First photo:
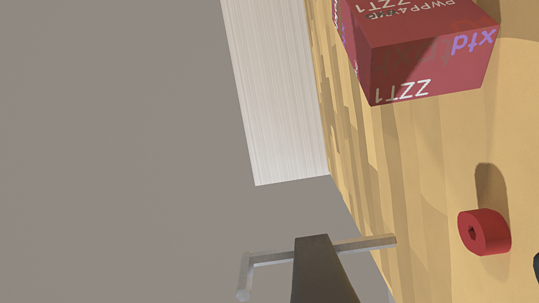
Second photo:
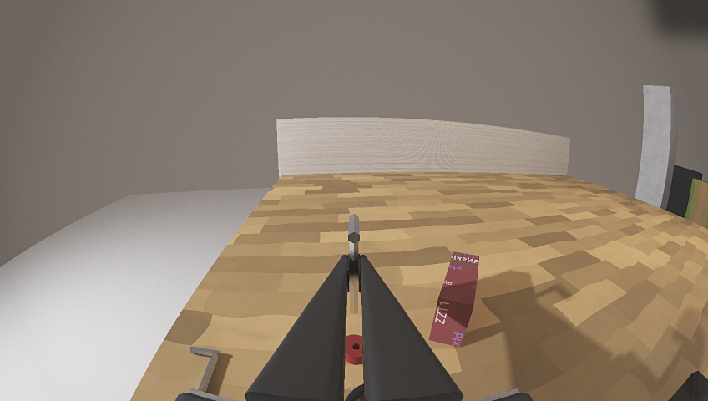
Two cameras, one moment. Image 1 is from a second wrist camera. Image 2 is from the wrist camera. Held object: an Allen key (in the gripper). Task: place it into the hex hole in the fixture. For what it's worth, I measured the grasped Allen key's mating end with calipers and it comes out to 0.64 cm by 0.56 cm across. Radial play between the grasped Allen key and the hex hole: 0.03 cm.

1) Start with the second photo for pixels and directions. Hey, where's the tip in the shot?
(353, 311)
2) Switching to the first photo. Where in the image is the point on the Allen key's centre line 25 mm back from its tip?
(339, 247)
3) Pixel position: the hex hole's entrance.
(471, 232)
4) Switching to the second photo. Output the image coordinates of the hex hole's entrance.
(356, 346)
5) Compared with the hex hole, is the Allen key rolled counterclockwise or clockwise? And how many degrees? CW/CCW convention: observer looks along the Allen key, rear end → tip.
18 deg clockwise
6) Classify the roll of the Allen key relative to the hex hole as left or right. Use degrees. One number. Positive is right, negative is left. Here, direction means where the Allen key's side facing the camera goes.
-18
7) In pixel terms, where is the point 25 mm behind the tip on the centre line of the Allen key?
(353, 282)
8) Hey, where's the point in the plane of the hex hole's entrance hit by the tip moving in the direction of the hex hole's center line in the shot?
(353, 341)
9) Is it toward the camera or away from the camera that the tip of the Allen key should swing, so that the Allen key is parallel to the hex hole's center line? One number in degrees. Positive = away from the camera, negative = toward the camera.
0
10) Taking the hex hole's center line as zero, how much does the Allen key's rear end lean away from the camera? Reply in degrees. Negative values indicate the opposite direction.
0
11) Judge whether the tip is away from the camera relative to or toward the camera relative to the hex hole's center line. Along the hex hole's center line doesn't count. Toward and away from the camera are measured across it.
Away
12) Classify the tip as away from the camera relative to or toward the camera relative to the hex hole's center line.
Away
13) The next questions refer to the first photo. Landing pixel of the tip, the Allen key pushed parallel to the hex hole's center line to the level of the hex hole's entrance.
(465, 229)
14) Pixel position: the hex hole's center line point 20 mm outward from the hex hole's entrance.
(424, 239)
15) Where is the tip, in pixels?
(395, 239)
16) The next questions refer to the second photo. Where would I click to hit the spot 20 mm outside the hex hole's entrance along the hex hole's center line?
(356, 328)
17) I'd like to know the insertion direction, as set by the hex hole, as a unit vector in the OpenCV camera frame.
[0.00, 0.96, 0.28]
